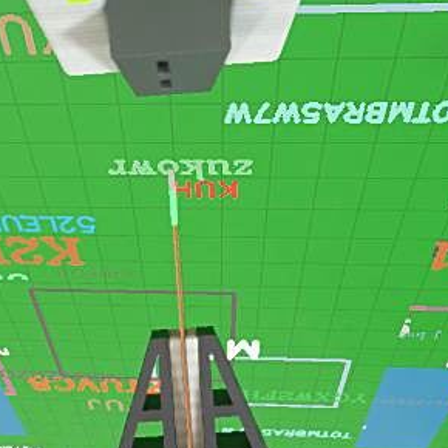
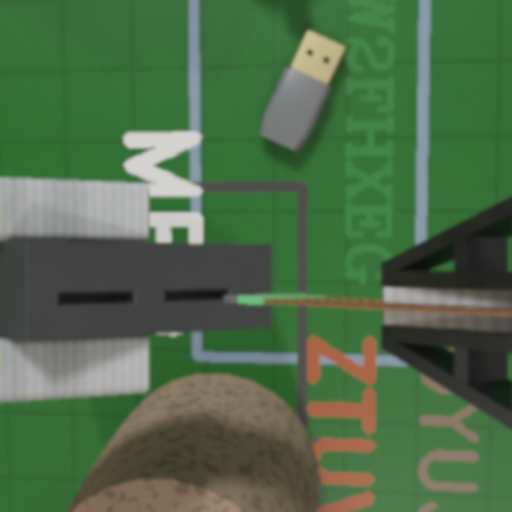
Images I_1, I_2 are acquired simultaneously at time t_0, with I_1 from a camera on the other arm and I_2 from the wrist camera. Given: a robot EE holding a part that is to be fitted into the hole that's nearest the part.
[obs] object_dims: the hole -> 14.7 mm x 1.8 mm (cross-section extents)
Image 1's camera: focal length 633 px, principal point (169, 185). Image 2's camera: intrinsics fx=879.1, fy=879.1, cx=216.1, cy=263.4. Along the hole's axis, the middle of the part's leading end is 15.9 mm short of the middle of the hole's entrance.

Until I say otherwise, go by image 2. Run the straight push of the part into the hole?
Yes. It's lined up and straight, so guide it straight in.
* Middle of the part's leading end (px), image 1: (171, 168)
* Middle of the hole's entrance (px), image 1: (165, 85)
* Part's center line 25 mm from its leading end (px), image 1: (180, 298)
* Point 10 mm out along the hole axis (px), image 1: (169, 137)
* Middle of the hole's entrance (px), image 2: (198, 295)
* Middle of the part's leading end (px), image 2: (254, 298)
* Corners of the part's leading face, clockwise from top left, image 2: (223, 295), (284, 294), (284, 300), (223, 302)
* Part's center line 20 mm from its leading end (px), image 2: (340, 302)
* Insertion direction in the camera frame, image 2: [-0.62, 0.00, 0.79]
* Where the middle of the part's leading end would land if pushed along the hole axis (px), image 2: (198, 295)
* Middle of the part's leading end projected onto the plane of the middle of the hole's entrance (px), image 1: (165, 85)
